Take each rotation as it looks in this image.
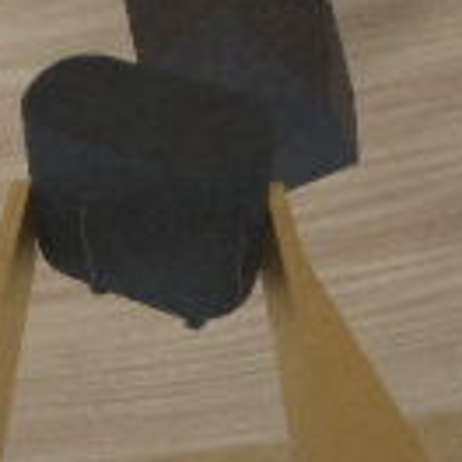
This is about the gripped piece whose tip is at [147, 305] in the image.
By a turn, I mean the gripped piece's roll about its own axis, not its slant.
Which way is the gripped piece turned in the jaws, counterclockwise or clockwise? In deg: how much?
24.1° clockwise
